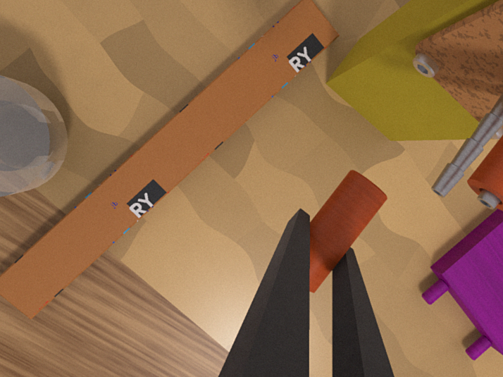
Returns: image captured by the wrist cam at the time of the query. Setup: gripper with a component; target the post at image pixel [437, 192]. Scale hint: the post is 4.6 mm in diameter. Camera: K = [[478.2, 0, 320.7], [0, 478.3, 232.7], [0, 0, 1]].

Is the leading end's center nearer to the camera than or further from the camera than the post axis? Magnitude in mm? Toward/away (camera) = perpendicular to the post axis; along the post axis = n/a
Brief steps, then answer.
Leading end at (369, 183), post at (437, 192)
Gap along the axis ≈ 7.9 mm
Pushed straight on, it lands at (391, 154)
Its miss has a component of 3.3 px nearer to the camera
Scale that way ≈ 0.91 px/mm
Offset = 3.3 / 0.91 = 3.6 mm
=> 3.6 mm nearer
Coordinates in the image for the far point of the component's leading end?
(368, 186)
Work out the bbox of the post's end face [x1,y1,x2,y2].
[430, 187, 443, 197]
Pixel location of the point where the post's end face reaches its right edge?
(443, 197)
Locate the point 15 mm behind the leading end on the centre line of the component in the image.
(327, 238)
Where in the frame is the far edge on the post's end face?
(436, 193)
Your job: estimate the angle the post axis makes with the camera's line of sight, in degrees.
79
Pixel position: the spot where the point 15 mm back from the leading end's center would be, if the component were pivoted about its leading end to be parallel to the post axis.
(327, 238)
